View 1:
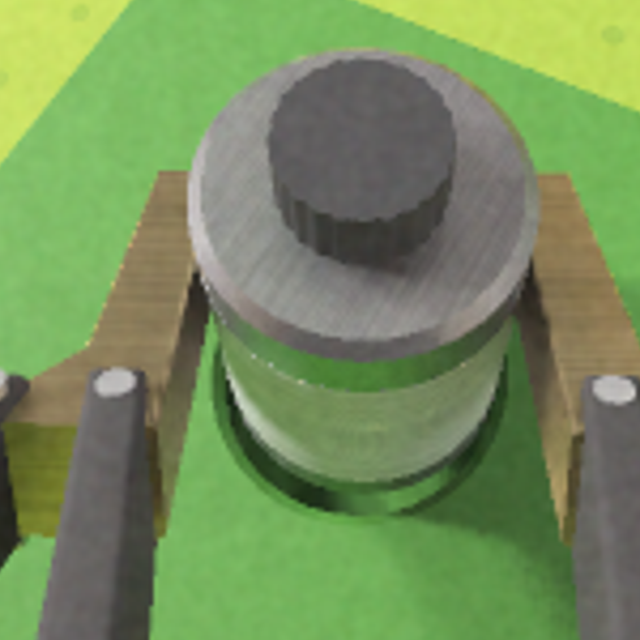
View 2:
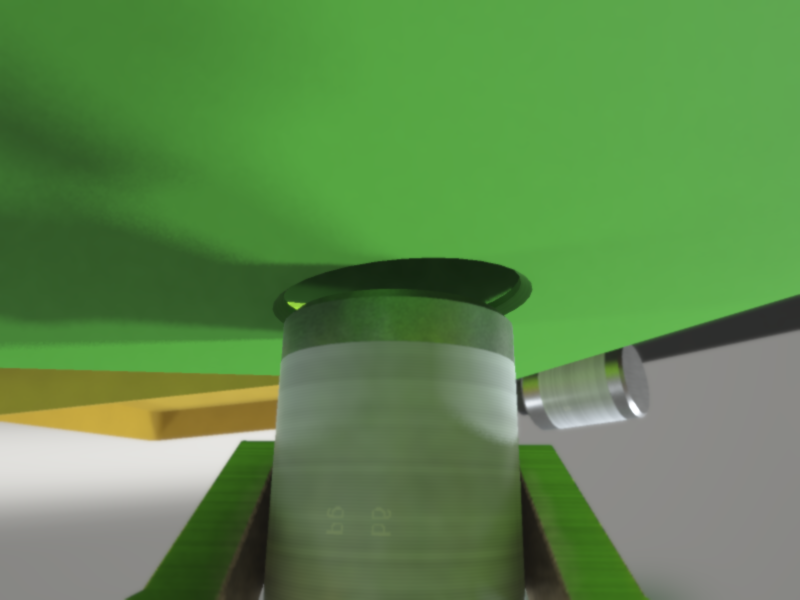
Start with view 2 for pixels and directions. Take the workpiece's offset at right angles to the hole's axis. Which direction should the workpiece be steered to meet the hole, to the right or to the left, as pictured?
It should be steered to the right.
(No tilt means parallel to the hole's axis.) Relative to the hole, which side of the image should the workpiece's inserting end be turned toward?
Left
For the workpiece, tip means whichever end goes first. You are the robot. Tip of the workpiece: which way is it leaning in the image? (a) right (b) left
a
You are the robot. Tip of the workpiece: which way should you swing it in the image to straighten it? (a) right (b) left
b
